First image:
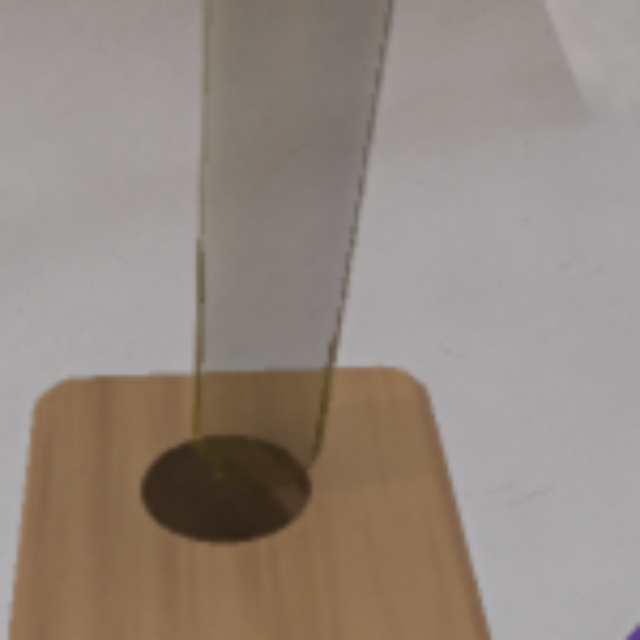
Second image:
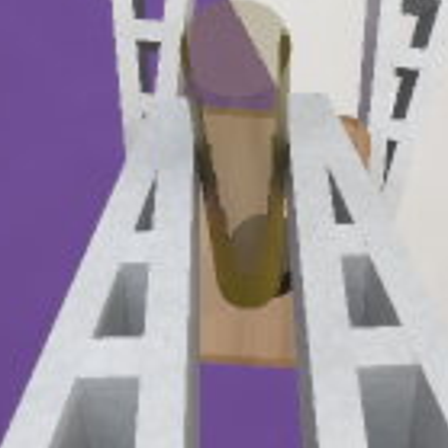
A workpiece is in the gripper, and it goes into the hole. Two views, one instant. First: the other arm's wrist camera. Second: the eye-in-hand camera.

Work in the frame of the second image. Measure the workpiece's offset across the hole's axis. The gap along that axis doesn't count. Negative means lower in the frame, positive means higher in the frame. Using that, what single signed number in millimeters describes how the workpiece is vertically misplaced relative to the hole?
-2.7 mm
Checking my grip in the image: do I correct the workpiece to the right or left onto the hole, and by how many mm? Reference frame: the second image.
Right, 2.3 mm
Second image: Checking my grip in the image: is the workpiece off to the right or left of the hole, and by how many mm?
Left, 2.3 mm
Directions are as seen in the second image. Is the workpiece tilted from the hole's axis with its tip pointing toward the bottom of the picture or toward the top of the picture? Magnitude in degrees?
down, 18°
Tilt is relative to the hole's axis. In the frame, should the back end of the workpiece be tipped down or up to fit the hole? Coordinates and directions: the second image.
down
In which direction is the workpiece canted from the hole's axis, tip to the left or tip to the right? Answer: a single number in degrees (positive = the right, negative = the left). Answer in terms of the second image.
1
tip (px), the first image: (257, 440)
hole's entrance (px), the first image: (225, 486)
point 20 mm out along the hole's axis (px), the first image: (218, 198)
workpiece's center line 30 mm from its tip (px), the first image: (292, 70)
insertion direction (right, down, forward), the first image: [0.01, 0.76, 0.65]
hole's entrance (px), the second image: (266, 255)
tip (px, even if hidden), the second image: (249, 278)
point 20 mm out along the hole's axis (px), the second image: (270, 265)
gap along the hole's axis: 1.3 mm
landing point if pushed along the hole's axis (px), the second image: (248, 277)
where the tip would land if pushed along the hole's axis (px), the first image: (257, 457)
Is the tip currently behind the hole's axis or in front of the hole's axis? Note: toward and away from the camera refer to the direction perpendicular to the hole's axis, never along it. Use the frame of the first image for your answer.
behind
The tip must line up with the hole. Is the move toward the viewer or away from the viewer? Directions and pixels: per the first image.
toward
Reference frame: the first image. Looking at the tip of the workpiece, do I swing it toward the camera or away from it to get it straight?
Toward
